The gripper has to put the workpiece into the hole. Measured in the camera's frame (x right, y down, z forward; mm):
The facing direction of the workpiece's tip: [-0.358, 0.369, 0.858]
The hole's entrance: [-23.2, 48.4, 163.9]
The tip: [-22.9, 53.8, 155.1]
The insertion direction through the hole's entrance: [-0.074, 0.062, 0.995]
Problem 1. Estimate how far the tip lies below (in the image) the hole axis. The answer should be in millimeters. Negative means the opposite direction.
5.9
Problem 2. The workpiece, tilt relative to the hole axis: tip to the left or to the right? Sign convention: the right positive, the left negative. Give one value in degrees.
-17
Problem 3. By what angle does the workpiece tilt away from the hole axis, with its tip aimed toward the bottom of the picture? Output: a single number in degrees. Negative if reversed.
18
